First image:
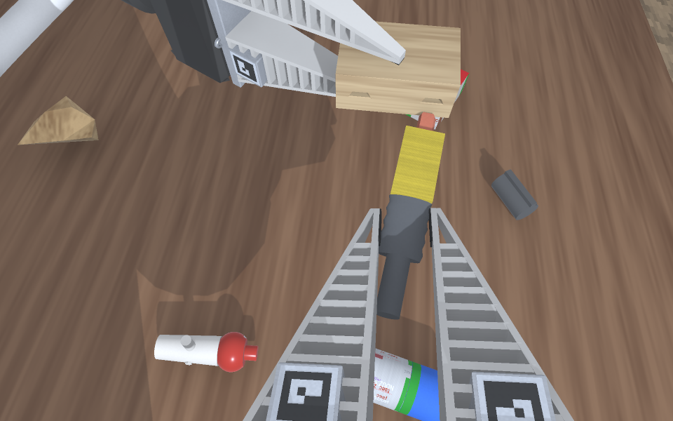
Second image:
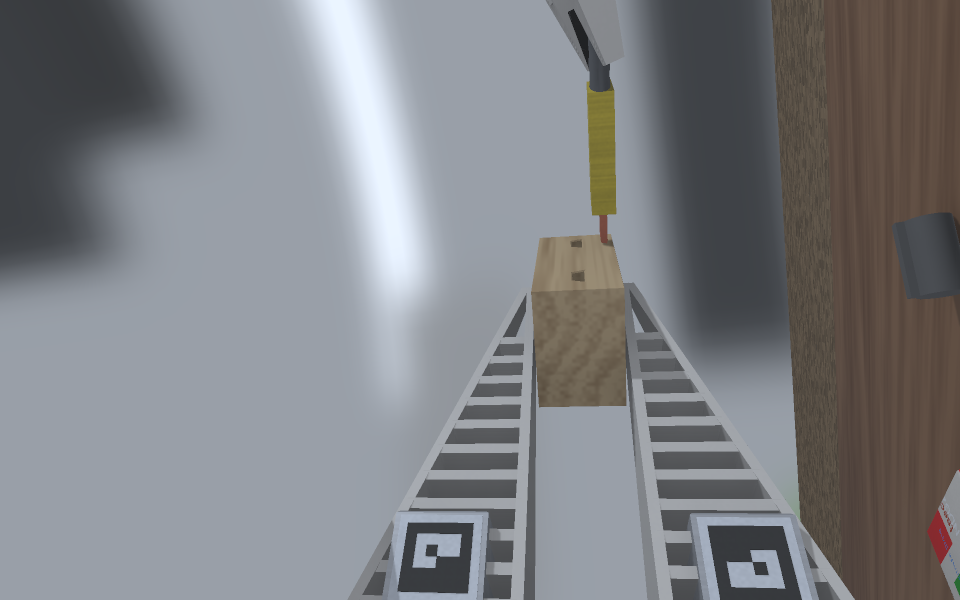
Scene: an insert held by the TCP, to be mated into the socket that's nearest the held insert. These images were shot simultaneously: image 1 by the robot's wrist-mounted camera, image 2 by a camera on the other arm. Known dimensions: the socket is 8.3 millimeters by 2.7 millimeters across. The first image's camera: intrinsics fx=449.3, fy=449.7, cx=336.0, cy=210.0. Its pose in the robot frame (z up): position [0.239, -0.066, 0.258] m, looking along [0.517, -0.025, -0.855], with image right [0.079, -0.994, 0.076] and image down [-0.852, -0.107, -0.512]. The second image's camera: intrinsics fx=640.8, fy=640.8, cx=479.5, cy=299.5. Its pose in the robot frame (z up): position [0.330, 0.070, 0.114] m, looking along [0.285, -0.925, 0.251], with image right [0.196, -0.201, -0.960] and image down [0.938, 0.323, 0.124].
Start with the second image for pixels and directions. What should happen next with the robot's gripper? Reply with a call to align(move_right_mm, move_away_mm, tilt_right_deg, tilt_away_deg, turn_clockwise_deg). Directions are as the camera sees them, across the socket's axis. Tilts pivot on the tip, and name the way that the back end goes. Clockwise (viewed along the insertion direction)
align(-7.3, 0.2, 0, 8, -1)
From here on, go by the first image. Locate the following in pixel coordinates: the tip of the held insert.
(428, 114)
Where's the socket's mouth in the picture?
(432, 101)
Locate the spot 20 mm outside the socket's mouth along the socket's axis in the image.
(431, 143)
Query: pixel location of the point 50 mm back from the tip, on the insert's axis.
(405, 222)
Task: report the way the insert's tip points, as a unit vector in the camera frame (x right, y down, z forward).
[0.25, -0.88, 0.41]
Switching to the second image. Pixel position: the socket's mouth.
(576, 243)
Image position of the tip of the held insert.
(603, 239)
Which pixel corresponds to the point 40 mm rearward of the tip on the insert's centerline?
(599, 87)
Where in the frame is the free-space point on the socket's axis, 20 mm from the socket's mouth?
(573, 170)
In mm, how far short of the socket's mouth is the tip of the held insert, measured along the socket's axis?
0.8 mm
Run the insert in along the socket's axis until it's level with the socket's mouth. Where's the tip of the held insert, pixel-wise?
(603, 242)
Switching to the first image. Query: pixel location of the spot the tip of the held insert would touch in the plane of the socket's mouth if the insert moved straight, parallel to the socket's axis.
(428, 112)
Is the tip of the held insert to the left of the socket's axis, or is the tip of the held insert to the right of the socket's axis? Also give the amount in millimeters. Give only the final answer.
Left, 1.5 mm
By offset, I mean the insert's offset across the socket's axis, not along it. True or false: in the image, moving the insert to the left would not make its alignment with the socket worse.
False
